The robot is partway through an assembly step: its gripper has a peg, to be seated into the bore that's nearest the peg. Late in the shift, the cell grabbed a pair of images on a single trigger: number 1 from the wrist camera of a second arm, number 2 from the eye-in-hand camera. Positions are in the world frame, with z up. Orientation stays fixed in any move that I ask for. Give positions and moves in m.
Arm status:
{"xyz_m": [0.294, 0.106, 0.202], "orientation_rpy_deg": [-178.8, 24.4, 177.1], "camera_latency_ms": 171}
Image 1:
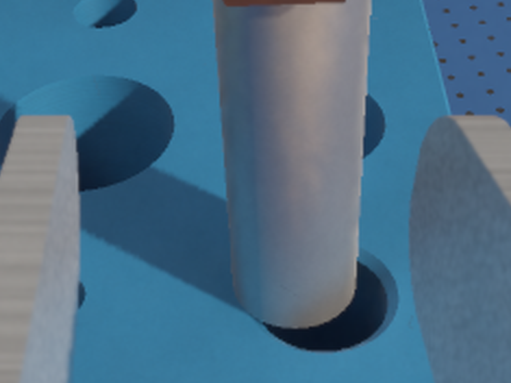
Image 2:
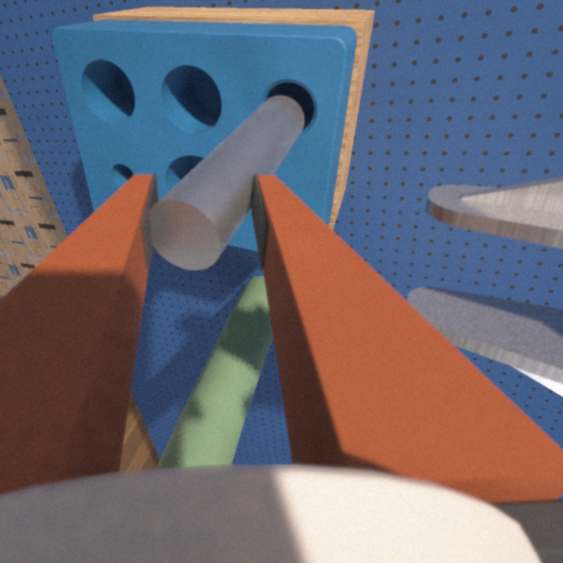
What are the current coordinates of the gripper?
[0.294, 0.106, 0.202]
